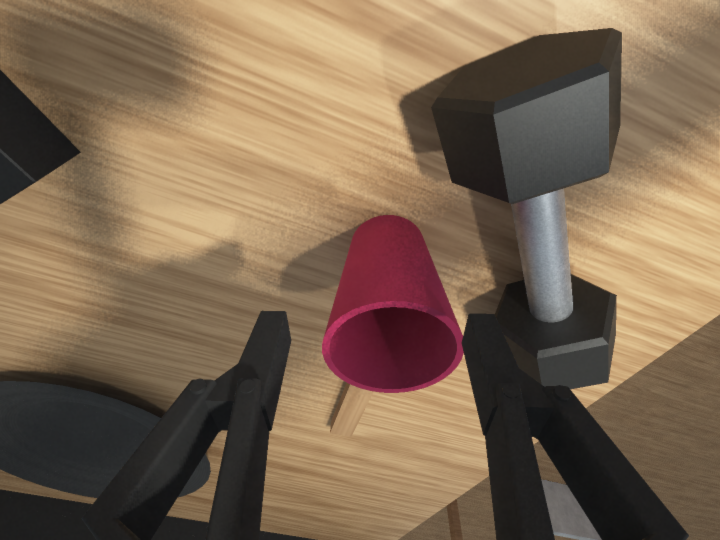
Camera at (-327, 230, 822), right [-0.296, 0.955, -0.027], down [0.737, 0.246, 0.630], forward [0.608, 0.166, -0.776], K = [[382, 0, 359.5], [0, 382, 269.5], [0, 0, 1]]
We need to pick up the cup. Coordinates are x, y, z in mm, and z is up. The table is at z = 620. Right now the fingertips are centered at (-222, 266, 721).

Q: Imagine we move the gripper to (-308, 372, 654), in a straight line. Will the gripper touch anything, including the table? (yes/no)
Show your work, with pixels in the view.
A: Path of the gripper's tip: (376, 328) to (671, 139)
Height above the table: 101 mm to 34 mm
After 98 mm, a finger hits the dumbbell at (495, 183).
Answer: yes
